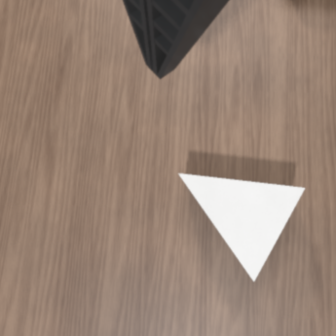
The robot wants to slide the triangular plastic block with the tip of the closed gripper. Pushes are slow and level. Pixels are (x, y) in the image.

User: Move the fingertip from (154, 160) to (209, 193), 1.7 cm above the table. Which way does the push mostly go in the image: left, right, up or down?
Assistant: right

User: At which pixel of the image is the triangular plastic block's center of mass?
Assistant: (243, 213)

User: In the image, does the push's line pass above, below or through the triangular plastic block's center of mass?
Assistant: Through it

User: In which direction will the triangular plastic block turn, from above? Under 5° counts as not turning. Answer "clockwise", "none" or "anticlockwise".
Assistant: none
